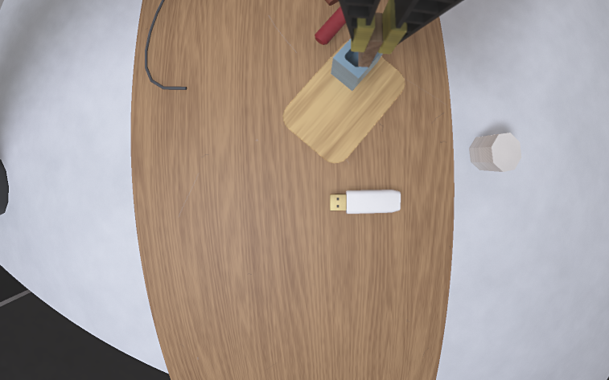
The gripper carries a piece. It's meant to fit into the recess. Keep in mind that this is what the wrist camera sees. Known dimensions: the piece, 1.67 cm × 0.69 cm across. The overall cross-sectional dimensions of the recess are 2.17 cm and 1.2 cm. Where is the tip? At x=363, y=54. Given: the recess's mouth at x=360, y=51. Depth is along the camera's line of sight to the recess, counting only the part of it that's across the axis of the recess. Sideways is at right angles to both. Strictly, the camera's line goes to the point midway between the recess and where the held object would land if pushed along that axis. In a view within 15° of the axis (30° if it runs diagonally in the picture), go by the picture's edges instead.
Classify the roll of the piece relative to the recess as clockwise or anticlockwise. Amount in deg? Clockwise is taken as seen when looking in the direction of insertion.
38° anticlockwise
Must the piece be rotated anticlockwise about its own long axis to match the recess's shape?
No
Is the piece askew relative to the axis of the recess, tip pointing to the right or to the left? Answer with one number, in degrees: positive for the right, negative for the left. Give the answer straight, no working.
0
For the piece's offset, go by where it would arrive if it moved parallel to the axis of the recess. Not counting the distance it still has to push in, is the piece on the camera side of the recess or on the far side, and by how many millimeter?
On the camera side, 2 mm.
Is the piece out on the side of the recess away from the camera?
No
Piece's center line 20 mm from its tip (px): x=368, y=43
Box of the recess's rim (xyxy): [342, 34, 378, 69]
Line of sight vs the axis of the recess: 22°
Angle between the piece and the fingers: 0°
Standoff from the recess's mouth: 1 mm
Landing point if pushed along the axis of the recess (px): x=363, y=55
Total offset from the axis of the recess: 3 mm
